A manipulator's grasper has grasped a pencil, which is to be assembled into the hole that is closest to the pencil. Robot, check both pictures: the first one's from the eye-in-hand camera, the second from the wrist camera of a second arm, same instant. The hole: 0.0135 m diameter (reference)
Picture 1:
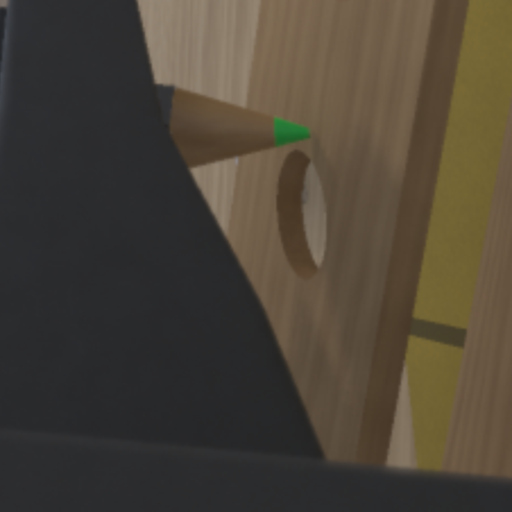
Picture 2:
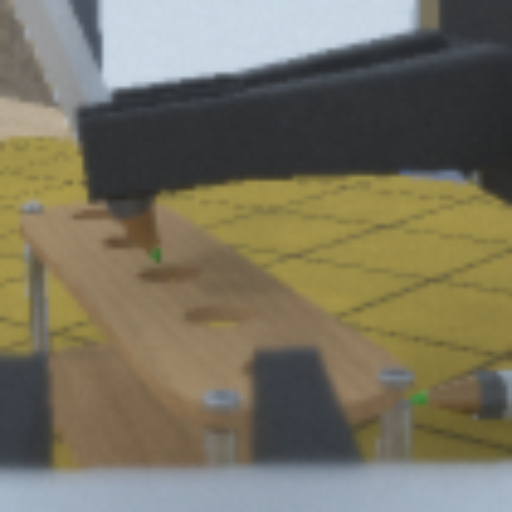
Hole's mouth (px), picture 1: (299, 213)
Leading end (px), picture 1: (309, 133)
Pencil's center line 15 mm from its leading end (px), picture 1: (175, 128)
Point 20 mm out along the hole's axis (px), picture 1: (127, 207)
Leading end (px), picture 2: (158, 261)
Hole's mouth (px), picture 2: (170, 274)
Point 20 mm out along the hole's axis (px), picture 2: (167, 176)
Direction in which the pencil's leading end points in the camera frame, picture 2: [0.37, 0.76, 0.54]
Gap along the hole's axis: 0.000 m
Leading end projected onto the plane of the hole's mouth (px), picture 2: (158, 263)
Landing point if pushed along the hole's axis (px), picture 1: (312, 133)
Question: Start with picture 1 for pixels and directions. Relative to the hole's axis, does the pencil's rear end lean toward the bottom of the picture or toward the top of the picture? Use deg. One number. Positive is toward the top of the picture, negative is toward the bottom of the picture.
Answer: 0
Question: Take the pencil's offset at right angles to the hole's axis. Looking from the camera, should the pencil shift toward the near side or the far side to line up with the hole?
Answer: Far side
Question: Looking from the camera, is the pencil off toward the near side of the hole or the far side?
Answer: Near side
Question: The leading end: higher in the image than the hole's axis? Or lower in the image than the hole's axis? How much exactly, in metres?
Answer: Higher, 0.008 m
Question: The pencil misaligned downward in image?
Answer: No
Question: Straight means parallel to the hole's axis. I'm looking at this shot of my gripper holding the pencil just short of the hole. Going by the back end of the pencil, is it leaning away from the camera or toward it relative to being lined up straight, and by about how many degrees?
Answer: Away from the camera, 26°
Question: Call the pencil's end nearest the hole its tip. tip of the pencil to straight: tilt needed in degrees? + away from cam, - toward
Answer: +26°
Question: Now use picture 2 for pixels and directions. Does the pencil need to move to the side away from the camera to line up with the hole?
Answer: No
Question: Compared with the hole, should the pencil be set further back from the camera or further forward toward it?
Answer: Further forward
